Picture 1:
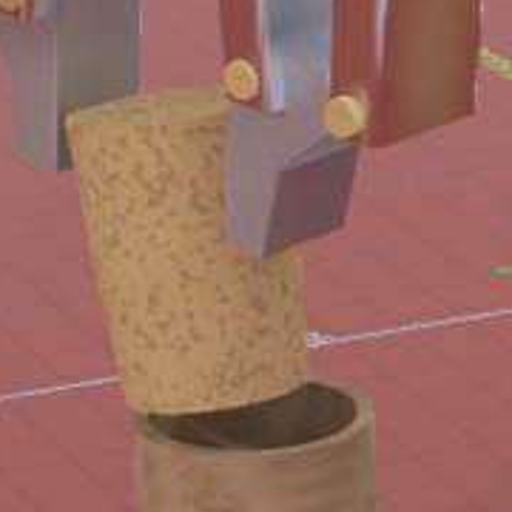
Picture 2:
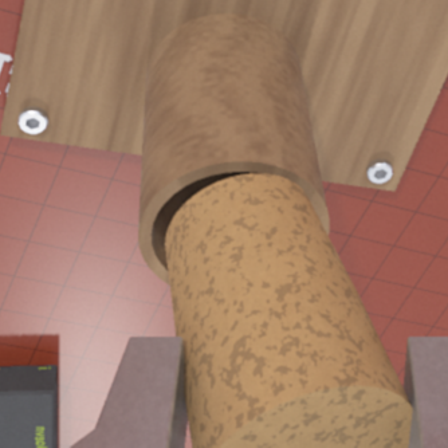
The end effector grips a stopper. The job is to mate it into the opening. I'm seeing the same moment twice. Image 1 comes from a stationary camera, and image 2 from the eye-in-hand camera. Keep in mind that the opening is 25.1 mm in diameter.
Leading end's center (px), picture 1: (217, 389)

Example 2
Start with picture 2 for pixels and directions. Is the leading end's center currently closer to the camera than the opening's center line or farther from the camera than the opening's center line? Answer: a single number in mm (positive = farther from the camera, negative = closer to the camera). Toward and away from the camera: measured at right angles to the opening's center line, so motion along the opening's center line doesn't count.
-5.3

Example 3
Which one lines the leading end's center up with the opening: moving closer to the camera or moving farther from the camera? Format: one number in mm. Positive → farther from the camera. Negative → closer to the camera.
5.3
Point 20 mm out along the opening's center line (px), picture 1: (248, 256)
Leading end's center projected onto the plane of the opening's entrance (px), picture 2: (238, 207)
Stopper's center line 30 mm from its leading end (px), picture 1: (181, 143)
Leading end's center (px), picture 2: (240, 230)

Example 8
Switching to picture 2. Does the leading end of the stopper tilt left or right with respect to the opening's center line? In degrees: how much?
Left, 10°

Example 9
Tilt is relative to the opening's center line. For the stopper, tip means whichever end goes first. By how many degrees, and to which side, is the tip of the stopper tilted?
10° to the left

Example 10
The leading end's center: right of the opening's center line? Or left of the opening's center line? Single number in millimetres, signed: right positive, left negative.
0.8

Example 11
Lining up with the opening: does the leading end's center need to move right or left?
Left

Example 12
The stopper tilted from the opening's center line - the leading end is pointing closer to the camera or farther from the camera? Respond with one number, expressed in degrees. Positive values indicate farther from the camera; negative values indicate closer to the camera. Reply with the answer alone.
-2

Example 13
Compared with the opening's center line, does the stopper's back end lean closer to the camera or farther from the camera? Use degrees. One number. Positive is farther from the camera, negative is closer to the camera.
2
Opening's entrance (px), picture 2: (234, 233)
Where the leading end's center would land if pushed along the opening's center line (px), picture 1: (219, 424)
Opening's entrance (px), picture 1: (253, 413)
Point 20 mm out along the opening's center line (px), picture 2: (242, 349)
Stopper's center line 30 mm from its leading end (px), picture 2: (299, 423)

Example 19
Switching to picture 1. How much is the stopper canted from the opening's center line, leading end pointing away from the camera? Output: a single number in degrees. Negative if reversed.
-8

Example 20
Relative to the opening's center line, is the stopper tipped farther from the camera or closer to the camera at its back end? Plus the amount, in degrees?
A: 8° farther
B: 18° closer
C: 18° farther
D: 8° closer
A
